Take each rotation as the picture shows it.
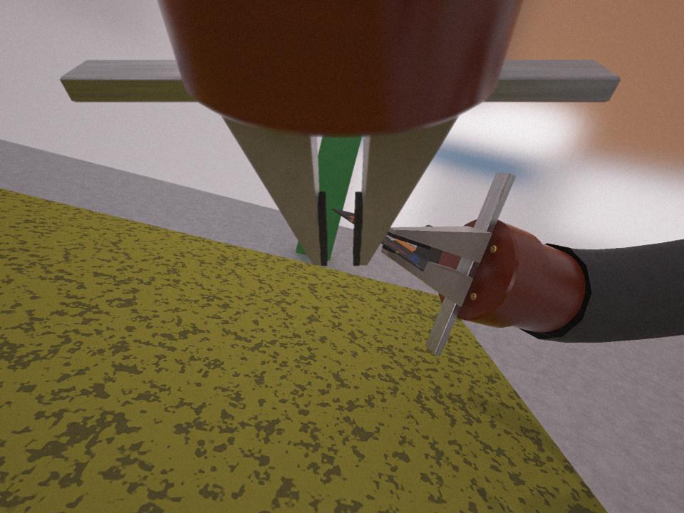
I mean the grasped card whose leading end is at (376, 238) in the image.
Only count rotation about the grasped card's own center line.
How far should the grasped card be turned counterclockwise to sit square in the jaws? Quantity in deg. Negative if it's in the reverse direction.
13.7
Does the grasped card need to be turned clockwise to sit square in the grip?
No
